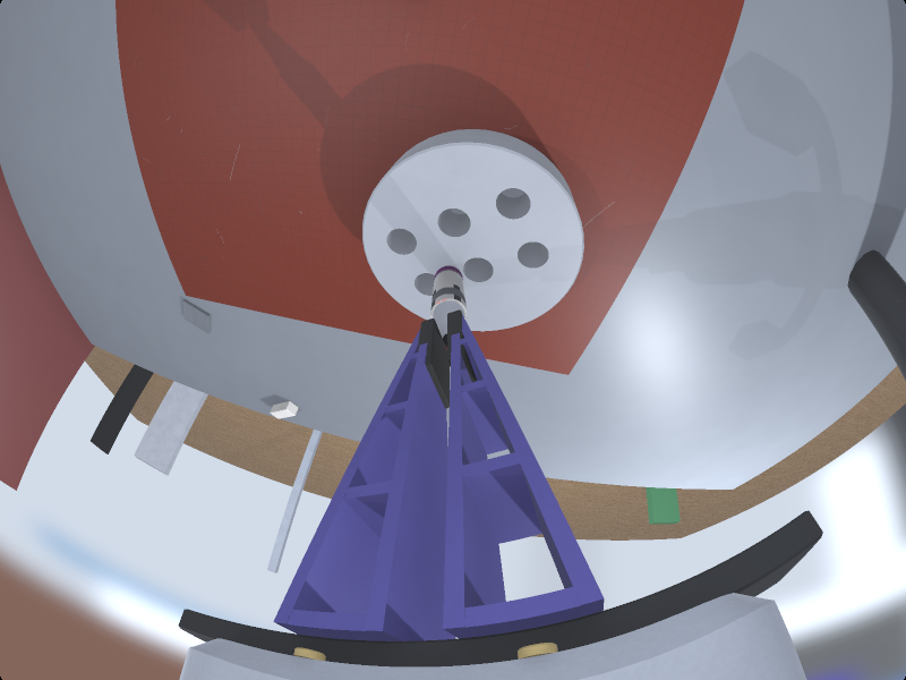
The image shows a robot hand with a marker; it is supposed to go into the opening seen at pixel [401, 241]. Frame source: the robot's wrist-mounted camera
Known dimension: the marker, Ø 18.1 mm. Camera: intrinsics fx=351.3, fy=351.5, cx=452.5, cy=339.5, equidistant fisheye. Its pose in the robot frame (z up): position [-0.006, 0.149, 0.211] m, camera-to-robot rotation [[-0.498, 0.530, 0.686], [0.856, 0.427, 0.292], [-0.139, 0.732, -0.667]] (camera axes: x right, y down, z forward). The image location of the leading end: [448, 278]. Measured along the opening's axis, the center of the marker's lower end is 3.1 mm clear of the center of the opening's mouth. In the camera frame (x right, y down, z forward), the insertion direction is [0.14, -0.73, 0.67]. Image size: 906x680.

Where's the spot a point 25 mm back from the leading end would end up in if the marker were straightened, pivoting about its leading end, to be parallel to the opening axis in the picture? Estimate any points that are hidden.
[442, 304]
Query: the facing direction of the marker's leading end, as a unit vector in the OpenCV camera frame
[-0.01, -0.47, 0.88]
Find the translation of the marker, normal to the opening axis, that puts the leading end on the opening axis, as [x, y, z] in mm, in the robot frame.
[-5.7, -37.4, 0.0]
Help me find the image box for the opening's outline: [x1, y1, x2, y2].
[386, 228, 416, 254]
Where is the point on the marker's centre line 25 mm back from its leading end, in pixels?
[448, 292]
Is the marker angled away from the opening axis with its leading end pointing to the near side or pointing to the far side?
Far side
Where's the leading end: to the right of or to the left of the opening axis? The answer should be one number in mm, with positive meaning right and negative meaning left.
35
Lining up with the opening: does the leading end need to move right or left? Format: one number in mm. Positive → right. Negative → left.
-35
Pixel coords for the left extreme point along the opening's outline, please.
[387, 237]
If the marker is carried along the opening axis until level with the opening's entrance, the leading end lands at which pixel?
[449, 276]
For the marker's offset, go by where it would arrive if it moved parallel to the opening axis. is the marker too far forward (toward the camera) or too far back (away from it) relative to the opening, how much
too far back, 13 mm
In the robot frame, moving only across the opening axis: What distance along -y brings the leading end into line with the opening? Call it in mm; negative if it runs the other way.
37
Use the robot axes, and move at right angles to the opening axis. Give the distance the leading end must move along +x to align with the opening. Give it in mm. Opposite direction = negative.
-6
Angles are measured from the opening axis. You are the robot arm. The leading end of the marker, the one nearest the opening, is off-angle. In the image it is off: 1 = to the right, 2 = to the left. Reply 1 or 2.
2
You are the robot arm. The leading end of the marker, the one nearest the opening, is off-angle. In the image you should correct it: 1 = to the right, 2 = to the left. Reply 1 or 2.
1
